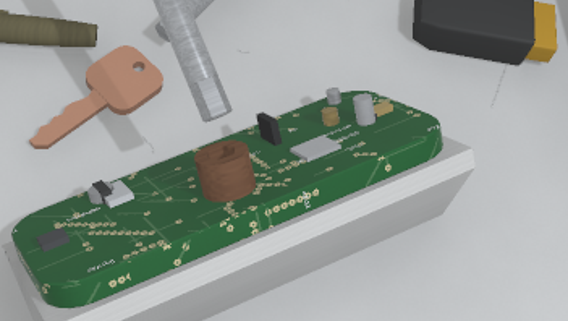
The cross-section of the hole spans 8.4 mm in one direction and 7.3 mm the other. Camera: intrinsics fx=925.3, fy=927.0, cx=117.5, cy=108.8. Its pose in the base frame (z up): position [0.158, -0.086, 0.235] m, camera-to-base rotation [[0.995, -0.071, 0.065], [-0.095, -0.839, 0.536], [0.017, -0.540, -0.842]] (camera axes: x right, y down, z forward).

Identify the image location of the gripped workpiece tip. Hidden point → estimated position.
(218, 117)
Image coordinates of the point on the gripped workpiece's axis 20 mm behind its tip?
(188, 45)
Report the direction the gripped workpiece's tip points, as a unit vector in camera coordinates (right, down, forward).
[0.37, 0.92, -0.11]
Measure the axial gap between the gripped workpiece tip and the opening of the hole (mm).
10.4
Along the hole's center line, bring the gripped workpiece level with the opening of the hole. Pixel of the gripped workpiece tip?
(226, 153)
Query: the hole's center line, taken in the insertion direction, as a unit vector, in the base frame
[0.21, -0.61, -0.77]
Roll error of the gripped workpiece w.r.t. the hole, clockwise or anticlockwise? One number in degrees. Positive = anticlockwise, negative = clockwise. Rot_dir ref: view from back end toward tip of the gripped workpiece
-11
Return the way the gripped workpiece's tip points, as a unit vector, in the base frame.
[0.30, -0.87, -0.40]
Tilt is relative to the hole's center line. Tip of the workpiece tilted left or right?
Right
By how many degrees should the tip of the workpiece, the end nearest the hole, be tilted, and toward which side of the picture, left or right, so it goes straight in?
9° to the left
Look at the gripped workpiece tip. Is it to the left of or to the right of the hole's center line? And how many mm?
1.5 mm right
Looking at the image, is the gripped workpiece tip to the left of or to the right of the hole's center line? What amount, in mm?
1.5 mm right
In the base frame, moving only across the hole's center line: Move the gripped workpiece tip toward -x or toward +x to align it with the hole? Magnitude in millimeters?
1.3 mm -x
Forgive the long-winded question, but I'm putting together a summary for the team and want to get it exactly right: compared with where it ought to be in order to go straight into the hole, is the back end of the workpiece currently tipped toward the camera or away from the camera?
Away
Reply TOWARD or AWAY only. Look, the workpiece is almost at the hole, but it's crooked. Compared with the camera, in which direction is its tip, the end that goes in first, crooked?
TOWARD
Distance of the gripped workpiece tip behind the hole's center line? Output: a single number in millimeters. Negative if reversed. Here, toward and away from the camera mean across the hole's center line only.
-1.6
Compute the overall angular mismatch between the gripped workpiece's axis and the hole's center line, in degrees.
27
